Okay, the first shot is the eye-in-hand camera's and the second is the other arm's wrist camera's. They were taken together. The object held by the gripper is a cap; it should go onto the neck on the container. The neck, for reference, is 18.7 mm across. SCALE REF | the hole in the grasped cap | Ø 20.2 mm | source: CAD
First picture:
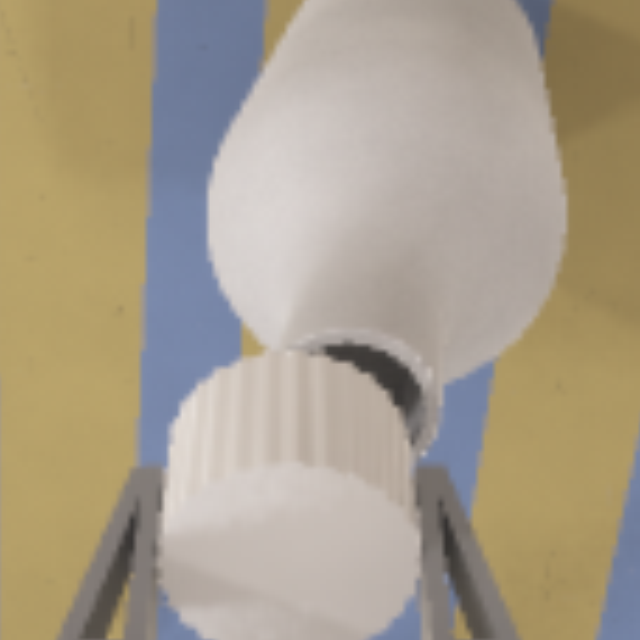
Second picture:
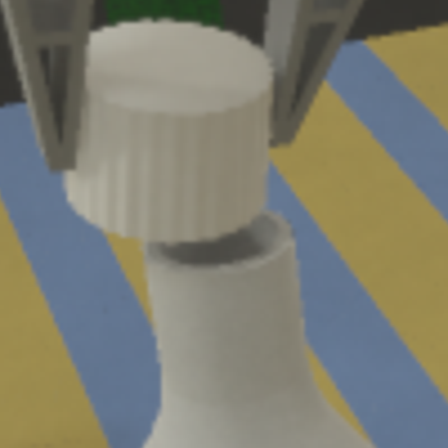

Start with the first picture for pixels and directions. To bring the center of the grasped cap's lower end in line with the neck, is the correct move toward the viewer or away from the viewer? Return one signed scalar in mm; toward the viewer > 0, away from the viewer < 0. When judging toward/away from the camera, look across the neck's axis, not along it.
+1.4
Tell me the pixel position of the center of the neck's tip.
[352, 408]
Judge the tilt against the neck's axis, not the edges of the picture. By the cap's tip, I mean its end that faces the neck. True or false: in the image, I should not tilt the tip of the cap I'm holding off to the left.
True
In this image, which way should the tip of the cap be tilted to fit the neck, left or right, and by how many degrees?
Right, 8 degrees
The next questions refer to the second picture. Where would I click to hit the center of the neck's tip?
[217, 236]
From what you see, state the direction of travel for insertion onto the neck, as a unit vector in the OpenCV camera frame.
[0.01, 0.86, 0.51]
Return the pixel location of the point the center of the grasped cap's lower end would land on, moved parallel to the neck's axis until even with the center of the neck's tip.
[175, 249]
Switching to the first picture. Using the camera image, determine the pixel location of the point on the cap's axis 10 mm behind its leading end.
[289, 514]
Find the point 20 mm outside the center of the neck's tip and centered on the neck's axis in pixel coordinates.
[334, 513]
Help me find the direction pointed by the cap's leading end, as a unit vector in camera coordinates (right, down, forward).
[-0.02, -0.50, 0.87]
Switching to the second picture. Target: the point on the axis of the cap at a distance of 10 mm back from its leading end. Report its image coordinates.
[169, 118]
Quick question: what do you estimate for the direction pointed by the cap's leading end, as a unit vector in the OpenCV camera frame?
[-0.16, 0.82, 0.54]
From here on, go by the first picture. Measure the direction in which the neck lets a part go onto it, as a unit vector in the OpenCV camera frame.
[0.11, -0.38, 0.92]
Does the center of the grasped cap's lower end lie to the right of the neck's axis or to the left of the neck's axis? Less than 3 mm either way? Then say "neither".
Left
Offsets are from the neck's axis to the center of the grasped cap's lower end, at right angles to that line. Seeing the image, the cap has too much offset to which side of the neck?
The left
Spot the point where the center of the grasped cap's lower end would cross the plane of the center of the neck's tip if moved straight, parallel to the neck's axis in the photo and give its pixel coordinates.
[299, 409]
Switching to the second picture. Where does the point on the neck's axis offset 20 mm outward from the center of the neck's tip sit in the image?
[197, 89]
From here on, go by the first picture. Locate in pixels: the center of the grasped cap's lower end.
[289, 447]
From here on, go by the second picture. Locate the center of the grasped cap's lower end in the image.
[167, 191]
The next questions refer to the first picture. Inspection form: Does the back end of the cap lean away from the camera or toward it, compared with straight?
The back end leans 6° away from the camera.
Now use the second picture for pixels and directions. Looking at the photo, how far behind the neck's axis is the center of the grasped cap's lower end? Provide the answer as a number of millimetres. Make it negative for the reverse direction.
-1.9
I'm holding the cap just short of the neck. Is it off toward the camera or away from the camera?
It's off toward the camera.
